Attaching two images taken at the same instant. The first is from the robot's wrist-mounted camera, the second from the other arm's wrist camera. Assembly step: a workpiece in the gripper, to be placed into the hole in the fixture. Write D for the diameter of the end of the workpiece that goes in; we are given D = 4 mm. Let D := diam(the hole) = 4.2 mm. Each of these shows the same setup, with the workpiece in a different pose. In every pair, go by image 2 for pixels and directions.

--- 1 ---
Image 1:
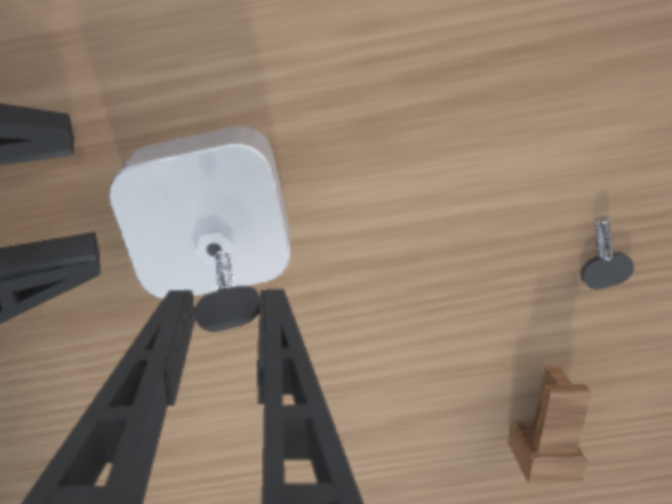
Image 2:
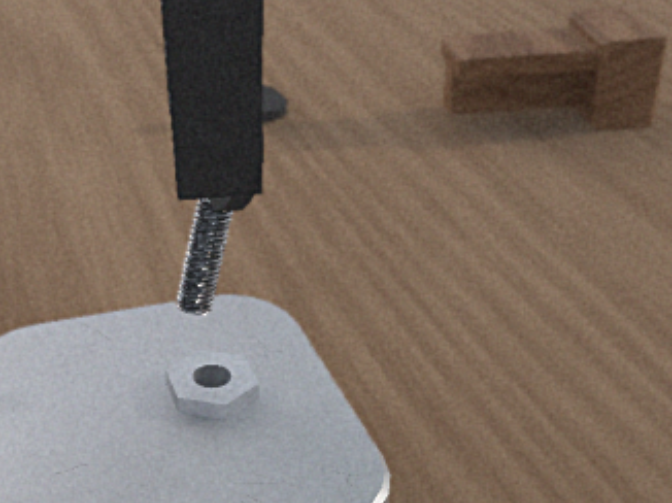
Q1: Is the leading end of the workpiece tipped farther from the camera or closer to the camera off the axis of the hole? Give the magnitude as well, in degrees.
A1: Closer, 9°

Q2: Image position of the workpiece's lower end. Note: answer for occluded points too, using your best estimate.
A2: (193, 308)

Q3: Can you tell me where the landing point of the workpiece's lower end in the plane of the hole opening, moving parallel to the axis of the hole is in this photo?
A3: (195, 361)

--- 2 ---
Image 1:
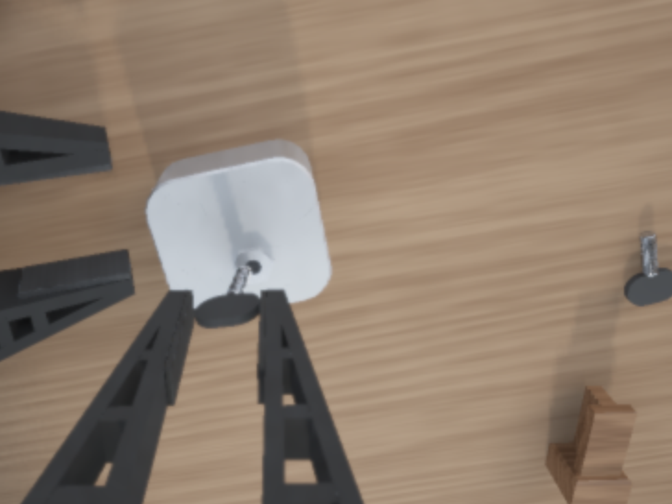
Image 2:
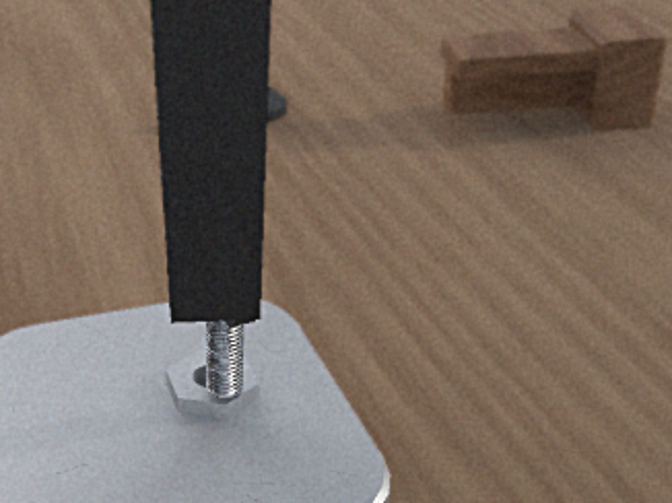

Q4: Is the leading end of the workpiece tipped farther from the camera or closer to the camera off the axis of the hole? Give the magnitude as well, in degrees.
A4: Farther, 9°

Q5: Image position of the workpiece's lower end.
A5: (224, 385)

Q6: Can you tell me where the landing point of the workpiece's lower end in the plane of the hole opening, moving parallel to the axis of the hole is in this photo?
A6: (224, 388)

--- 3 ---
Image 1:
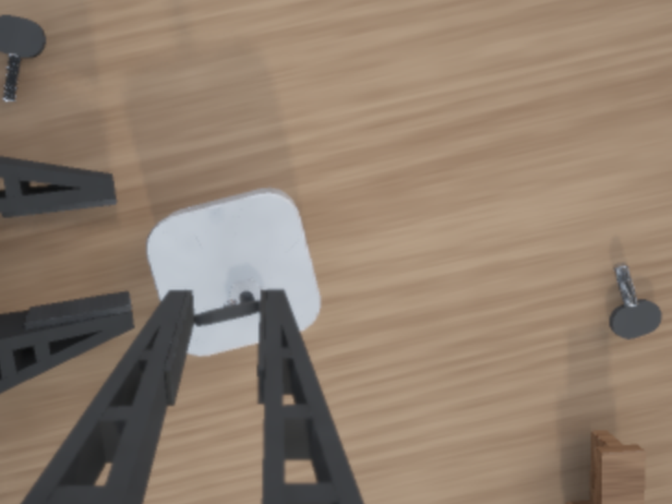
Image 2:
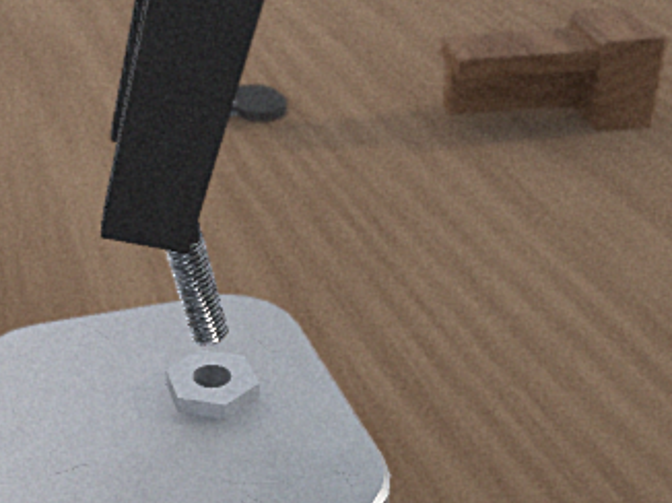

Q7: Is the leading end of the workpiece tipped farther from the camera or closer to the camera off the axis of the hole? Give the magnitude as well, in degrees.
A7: Closer, 1°

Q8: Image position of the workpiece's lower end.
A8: (210, 335)

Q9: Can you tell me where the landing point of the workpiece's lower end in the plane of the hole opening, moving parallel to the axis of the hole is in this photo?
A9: (212, 394)

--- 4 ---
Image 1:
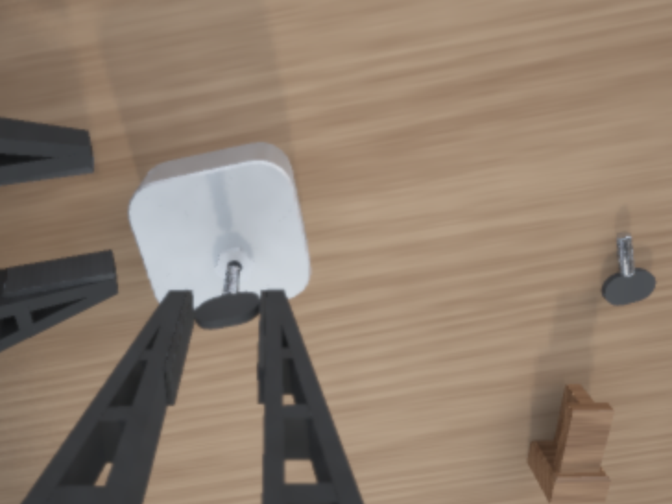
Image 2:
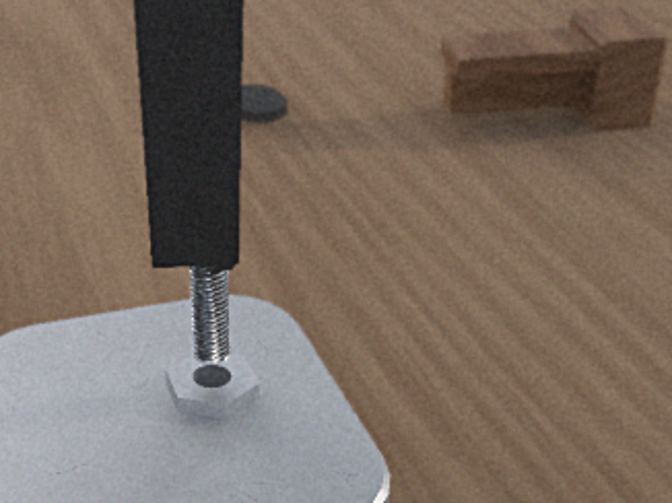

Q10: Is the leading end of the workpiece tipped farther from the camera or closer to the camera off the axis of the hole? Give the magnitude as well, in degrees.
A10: 0°

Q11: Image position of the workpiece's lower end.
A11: (211, 354)

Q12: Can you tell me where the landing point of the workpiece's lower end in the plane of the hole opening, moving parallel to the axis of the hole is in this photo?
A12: (211, 376)

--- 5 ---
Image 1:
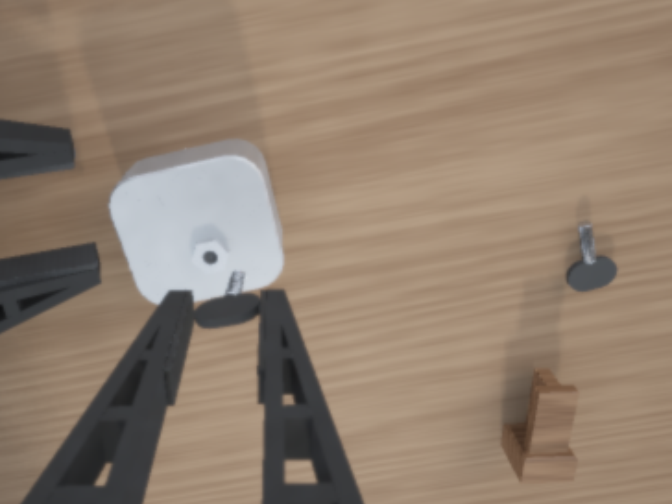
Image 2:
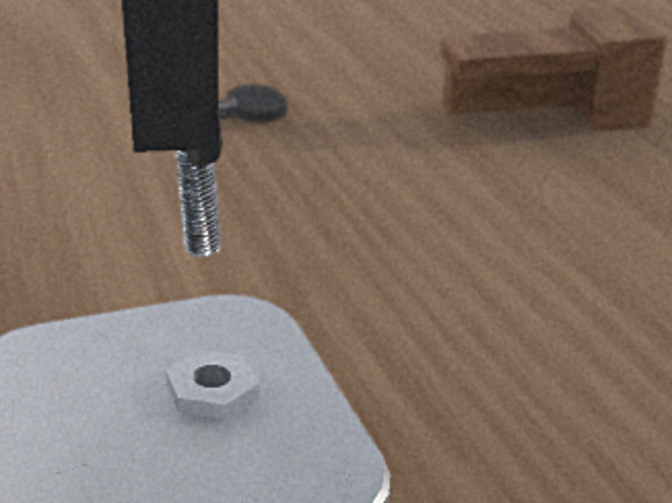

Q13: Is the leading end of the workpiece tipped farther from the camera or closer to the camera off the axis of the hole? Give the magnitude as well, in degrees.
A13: Farther, 4°

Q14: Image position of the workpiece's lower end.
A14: (203, 247)

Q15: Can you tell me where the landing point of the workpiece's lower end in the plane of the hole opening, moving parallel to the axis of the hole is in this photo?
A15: (205, 332)

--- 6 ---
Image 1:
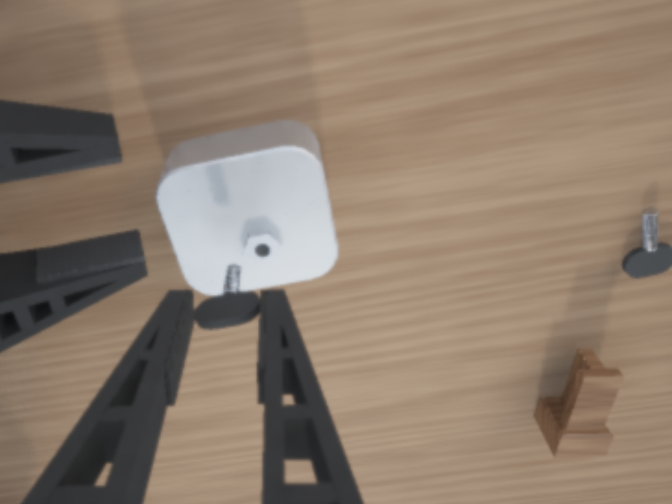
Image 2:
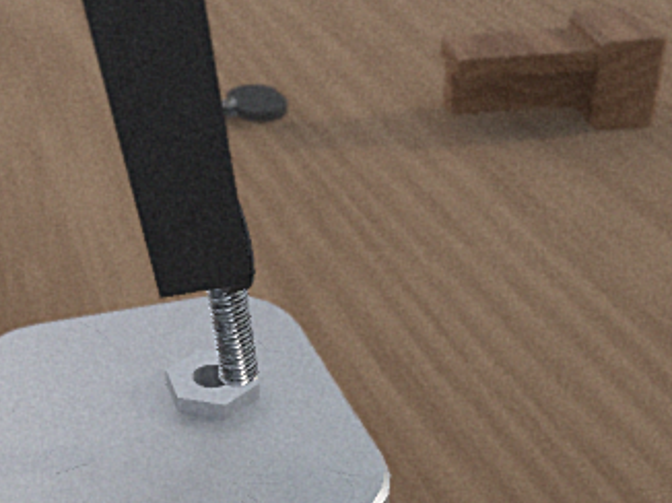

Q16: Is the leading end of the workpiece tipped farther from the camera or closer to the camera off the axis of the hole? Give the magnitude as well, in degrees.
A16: Farther, 1°

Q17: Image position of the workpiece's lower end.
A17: (239, 375)

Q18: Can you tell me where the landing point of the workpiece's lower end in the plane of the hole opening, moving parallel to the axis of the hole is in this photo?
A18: (239, 415)
